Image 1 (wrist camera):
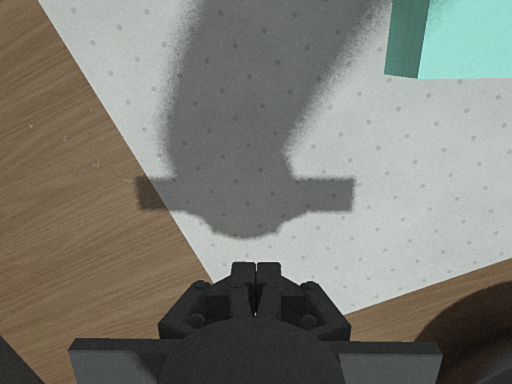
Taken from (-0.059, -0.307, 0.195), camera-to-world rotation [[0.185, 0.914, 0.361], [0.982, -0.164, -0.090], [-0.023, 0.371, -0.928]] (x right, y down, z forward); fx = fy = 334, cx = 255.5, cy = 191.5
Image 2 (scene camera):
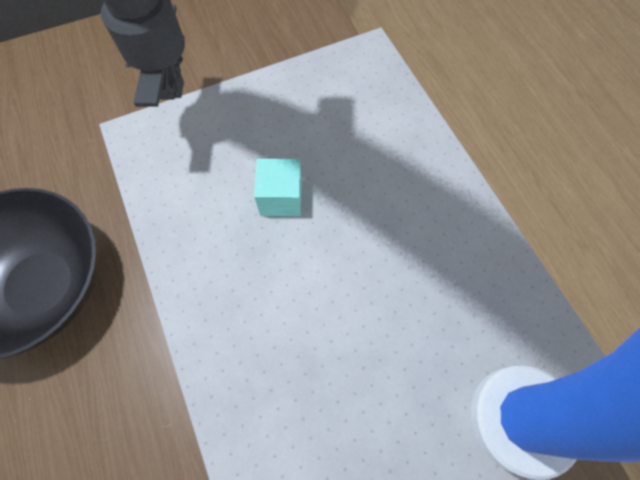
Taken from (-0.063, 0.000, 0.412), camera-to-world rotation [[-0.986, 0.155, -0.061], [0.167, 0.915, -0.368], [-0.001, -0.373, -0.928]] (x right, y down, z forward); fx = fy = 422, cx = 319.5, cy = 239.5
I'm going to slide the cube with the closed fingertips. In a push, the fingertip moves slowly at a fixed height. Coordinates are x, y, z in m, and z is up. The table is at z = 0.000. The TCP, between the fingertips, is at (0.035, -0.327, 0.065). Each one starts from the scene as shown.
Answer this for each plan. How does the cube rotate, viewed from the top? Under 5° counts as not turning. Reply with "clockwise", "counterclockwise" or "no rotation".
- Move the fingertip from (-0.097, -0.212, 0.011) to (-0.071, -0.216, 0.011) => no rotation
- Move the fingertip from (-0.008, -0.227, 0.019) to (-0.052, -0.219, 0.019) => no rotation
